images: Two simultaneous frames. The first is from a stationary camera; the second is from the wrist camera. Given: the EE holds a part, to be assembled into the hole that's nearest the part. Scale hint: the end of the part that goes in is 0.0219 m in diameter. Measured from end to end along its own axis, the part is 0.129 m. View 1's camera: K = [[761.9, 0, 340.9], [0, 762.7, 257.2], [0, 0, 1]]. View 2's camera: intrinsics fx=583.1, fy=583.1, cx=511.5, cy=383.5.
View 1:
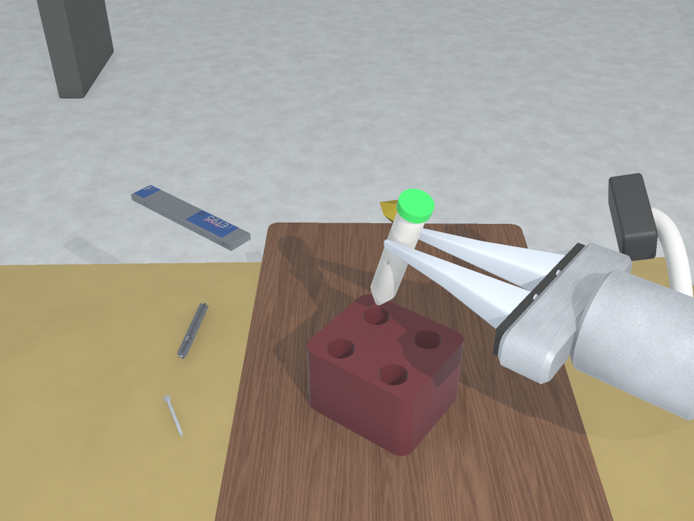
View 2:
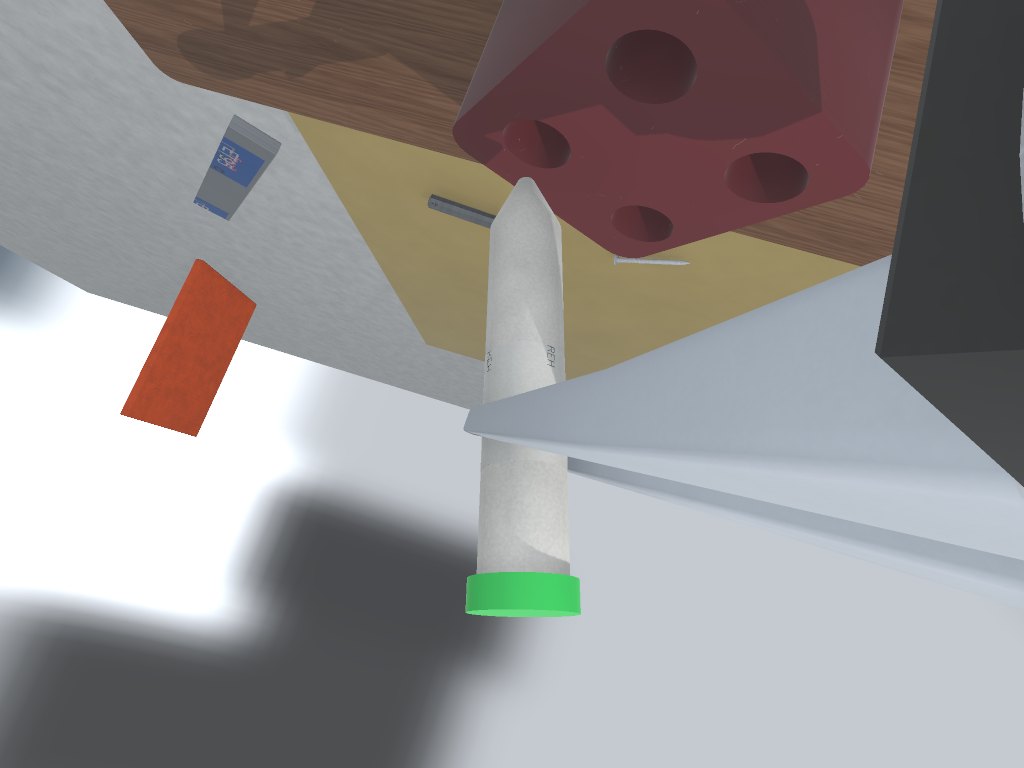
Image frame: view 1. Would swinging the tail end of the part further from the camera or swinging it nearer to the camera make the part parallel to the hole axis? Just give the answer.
further

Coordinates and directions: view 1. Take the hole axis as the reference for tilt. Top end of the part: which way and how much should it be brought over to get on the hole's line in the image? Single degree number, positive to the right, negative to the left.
-11°

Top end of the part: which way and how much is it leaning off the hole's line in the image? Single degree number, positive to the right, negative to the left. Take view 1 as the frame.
11°

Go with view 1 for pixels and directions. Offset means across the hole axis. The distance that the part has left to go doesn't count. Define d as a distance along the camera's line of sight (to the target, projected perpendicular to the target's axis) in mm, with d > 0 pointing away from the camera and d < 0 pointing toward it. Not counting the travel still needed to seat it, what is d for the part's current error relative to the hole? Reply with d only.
-1.2

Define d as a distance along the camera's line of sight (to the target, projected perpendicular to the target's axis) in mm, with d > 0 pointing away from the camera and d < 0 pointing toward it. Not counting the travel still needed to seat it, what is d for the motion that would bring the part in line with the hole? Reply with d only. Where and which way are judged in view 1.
1.2

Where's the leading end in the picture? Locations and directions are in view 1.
x=378, y=302

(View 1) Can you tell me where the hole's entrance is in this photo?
x=376, y=316

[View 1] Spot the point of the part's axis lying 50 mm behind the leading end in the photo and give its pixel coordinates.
x=391, y=267

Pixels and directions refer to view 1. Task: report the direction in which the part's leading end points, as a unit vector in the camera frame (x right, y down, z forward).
[-0.17, 0.60, 0.78]

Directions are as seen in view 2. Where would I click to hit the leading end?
x=526, y=183

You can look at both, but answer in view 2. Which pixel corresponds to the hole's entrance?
x=536, y=145

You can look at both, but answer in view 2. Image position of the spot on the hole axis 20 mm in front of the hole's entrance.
x=518, y=196

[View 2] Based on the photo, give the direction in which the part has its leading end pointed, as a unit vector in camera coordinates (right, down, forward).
[0.02, -0.91, 0.42]

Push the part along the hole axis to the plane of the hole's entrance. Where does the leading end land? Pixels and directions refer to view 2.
x=540, y=143

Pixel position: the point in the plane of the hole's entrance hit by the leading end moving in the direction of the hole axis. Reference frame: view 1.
x=378, y=316
